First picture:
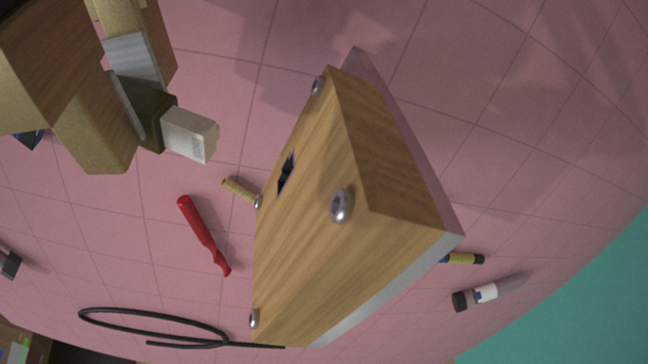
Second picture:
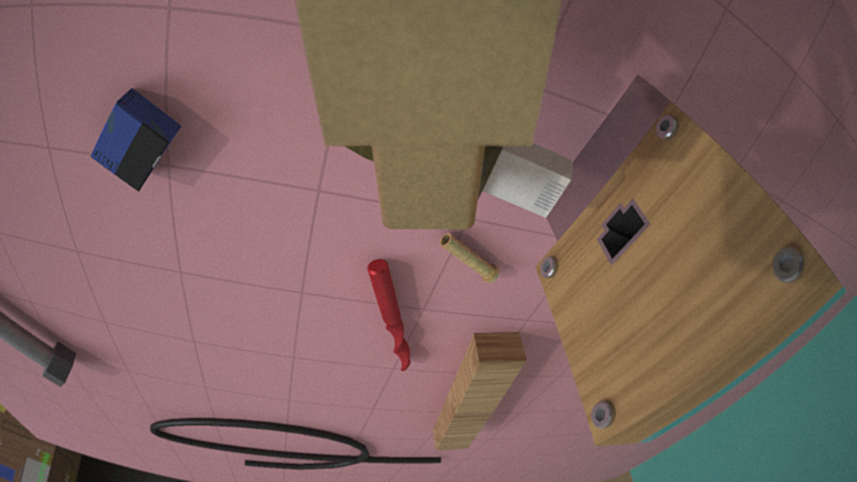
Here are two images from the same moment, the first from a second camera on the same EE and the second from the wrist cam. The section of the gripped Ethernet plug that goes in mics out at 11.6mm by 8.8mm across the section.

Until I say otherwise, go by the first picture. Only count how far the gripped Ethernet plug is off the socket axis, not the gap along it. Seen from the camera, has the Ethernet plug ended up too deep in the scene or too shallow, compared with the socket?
Too shallow
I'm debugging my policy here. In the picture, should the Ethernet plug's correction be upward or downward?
Downward
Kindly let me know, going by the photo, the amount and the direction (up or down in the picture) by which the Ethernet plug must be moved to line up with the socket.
Down, 2 mm
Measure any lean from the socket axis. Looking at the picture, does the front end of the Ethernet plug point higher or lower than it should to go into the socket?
lower
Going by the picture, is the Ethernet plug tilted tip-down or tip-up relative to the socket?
tip-down
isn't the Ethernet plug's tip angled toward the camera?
yes
